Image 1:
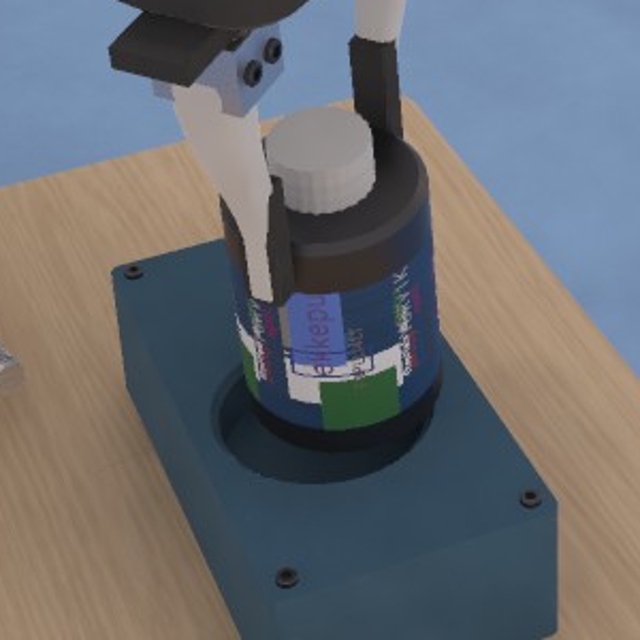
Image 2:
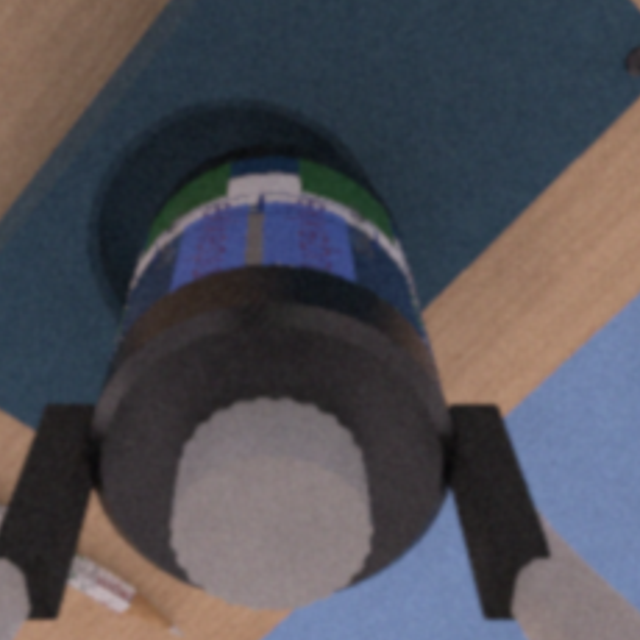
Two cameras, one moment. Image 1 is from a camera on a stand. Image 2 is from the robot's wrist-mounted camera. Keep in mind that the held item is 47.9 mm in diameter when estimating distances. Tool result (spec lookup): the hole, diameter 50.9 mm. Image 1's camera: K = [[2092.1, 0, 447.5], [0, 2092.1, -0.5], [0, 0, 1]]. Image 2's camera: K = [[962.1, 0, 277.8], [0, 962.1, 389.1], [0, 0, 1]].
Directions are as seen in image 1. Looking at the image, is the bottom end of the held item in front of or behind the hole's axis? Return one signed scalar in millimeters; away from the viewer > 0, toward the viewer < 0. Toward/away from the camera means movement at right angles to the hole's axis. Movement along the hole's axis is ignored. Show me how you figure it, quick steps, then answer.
Image 1: leading end at (346, 385), hole at (322, 406)
Image 2: leading end at (273, 265), hole at (236, 247)
Let g be the gap along the axis, d the offset away from image 1's camera, and s the offset to the right in image 1
s ≈ 6.1 mm
In image 1 it looks 4.5 mm out along the axis: 0.76 g + 0.65 d = 4.5
In image 2 it looks 6.4 mm across the axis (right is positive): 0.92 d + 0.4 s = 6.4
Solving: g = 2.2 mm, d = 4.3 mm
Answer: 4.3
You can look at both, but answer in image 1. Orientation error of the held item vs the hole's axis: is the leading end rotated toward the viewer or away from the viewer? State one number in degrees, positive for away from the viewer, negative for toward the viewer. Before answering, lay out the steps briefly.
Leading end at (346, 385)
50 mm back along its center line: (328, 231)
If it were straight, that would be at (335, 218)
The difference has a component of 11.4 px toward the viewer
At about 2.51 px/mm, that's 11.4 / 2.51 = 4.5 mm
Its rear end leans asin(4.5 / 50) = 5° that way, so its leading end points away from the viewer
Answer: 5
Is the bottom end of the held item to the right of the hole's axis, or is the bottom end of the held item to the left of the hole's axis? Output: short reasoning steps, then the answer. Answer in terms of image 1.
Leading end at (346, 385), hole at (322, 406)
Gap along the axis ≈ 2.3 mm
Pushed straight in, it lands at (346, 392)
Its miss has a component of 25.0 px to the right
Scale that way ≈ 4.09 px/mm
Offset = 25.0 / 4.09 = 6.1 mm
Answer: Right
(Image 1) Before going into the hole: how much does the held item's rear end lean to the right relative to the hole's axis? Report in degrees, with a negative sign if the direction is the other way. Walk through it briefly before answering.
Leading end at (346, 385)
50 mm back along its center line: (328, 231)
If it were straight, that would be at (335, 218)
The difference has a component of 7.3 px to the left
At about 4.31 px/mm, that's 7.3 / 4.31 = 1.7 mm
Its rear end leans asin(1.7 / 50) = 2° that way, so its leading end points to the right
Answer: -2
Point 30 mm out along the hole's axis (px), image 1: (315, 308)
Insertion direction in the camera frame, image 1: [0.03, 0.87, 0.49]
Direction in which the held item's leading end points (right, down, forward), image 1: [0.05, 0.82, 0.57]
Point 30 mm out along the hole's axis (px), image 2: (247, 318)
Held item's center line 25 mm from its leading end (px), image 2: (273, 328)
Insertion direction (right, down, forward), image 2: [-0.10, -0.51, 0.86]
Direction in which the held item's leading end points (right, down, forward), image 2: [0.00, -0.52, 0.85]
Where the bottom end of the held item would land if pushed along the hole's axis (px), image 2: (272, 261)
